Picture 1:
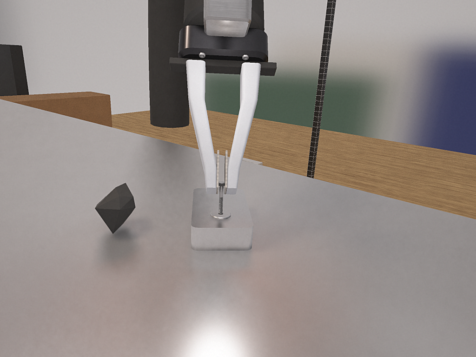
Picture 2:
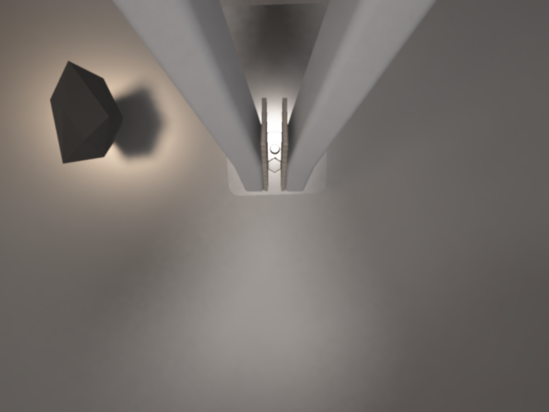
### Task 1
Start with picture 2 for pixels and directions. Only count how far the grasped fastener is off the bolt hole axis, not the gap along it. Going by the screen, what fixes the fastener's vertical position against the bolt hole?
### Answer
Bring it higher
